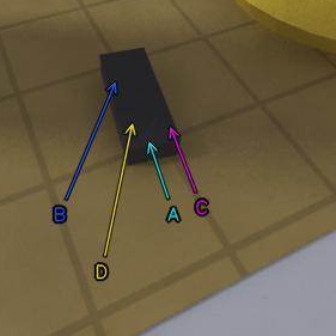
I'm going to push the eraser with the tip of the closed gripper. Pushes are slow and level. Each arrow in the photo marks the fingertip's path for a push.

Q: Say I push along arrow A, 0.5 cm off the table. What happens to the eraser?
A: It slides along with almost no turn.

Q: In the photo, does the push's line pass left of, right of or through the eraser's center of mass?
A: Through it

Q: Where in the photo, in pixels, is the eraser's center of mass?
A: (136, 101)
